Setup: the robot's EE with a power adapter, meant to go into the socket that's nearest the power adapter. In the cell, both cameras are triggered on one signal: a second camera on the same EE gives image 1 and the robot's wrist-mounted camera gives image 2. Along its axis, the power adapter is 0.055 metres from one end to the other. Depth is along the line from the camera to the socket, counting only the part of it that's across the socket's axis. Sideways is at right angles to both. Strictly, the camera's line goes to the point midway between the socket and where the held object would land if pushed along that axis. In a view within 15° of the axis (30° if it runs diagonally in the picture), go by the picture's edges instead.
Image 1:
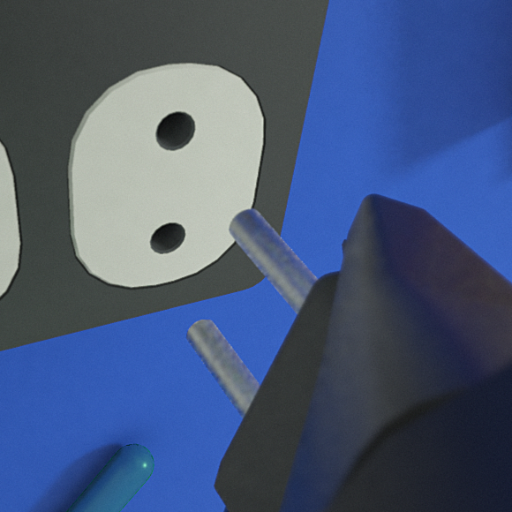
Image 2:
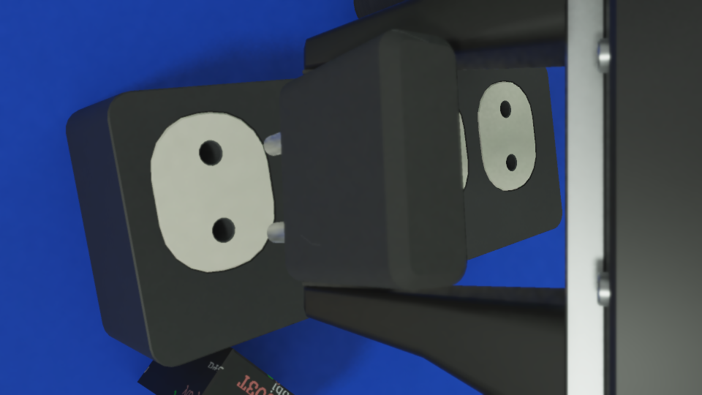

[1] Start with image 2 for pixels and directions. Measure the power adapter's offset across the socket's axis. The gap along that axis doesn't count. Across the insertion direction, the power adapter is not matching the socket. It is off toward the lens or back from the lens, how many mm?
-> Back from the lens, 2.8 mm.
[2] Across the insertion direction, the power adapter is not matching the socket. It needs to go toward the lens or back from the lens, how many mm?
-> Toward the lens, 2.8 mm.
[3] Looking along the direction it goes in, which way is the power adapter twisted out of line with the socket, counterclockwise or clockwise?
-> It's twisted 10° clockwise out of line.
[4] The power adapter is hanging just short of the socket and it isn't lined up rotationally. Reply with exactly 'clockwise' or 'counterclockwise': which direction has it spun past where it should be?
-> clockwise
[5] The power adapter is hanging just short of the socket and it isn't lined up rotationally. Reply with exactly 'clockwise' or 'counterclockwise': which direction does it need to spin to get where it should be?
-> counterclockwise
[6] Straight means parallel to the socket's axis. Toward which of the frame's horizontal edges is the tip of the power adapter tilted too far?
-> Toward the bottom edge
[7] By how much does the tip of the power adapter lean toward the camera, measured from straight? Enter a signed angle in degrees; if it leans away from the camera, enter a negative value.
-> -6°
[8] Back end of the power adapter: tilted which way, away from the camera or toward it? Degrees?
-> Toward the camera, 6°
